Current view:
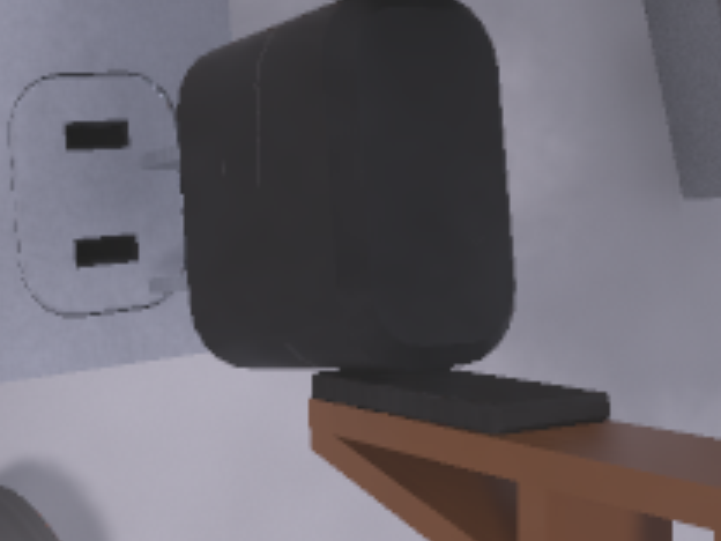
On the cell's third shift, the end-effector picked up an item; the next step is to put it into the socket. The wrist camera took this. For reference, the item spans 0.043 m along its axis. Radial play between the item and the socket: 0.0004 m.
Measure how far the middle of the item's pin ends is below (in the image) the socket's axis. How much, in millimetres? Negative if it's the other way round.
3.8
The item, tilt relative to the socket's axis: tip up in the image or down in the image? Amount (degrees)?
4° down
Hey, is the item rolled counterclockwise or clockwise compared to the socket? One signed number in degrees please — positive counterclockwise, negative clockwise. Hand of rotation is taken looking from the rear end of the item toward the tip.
-3
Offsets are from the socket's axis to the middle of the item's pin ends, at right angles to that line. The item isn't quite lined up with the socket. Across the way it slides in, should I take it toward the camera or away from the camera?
toward
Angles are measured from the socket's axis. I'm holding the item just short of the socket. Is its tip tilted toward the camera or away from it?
Away from the camera.
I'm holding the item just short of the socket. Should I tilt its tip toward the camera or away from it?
Toward the camera.
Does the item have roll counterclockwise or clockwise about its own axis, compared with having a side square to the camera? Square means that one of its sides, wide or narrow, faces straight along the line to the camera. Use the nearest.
Clockwise
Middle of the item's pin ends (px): [170, 223]
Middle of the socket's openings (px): [102, 192]
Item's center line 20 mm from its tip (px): [273, 204]
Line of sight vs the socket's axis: 28°
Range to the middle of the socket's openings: 15.6 cm
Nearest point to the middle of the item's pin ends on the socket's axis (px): [156, 187]
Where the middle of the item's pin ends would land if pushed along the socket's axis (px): [115, 226]
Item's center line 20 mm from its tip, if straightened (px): [283, 217]
